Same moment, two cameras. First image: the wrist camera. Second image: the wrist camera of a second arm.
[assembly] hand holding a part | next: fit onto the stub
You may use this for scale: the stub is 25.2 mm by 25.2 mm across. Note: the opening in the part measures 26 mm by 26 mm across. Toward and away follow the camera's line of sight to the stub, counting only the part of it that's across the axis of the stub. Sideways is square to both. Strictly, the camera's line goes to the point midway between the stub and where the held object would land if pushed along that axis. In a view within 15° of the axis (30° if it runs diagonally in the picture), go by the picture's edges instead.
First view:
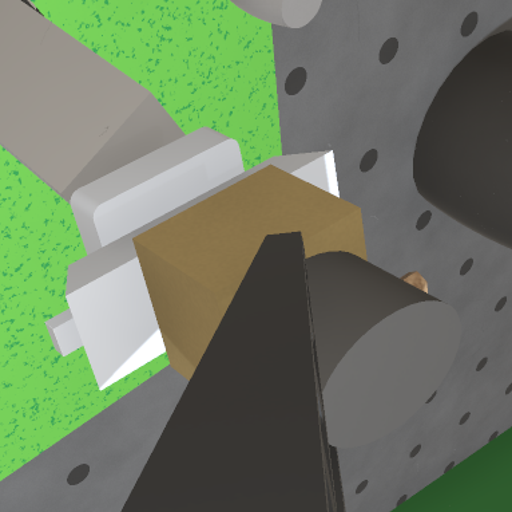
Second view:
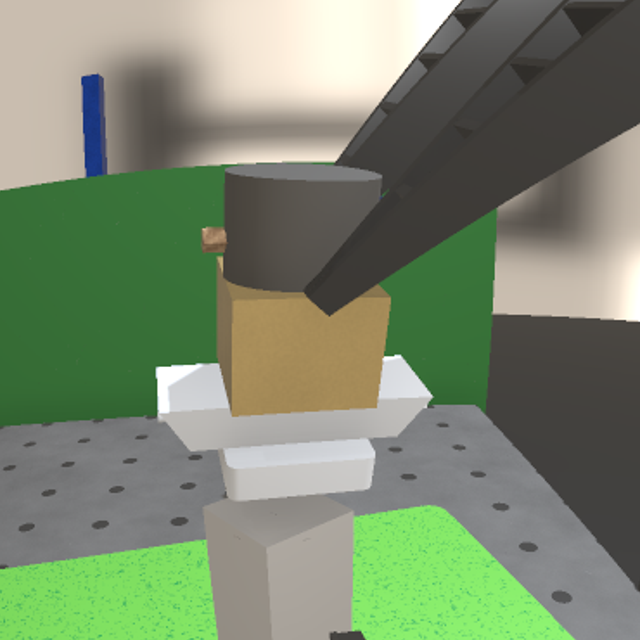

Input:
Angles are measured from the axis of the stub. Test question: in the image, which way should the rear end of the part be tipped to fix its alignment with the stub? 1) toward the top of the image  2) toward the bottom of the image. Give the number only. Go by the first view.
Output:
2
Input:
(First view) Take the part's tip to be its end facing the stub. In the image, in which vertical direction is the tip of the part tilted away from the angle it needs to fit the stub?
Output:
Down
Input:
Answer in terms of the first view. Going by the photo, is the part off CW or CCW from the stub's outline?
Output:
It's off 27° CW.
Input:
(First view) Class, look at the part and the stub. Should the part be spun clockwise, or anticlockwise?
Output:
anticlockwise
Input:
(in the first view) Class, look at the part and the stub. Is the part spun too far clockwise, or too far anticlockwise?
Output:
clockwise
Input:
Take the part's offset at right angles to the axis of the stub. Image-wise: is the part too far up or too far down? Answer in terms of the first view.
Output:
Too far down
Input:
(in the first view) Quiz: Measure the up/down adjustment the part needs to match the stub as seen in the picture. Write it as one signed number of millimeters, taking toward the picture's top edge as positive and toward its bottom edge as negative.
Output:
+5.3 mm
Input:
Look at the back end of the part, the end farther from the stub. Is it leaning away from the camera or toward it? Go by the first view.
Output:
Toward it
